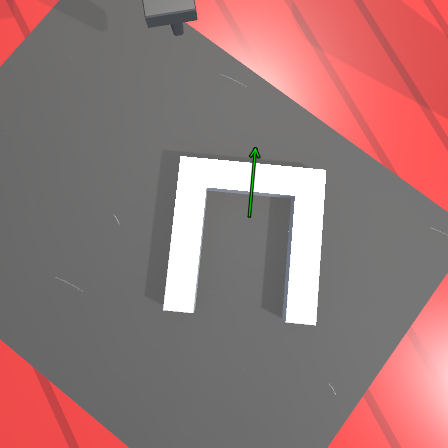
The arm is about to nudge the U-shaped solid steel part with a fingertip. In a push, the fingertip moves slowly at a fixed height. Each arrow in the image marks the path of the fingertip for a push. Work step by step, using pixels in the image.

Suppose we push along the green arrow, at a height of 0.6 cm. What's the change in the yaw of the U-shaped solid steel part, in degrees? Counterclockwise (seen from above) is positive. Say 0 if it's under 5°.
Center of mass: (247, 225)
Path: (249, 216) to (255, 148)
Looking along the push, its line passes 0.1 cm right of the center of mass.
That leaves almost no lever to turn it.
Answer: 0
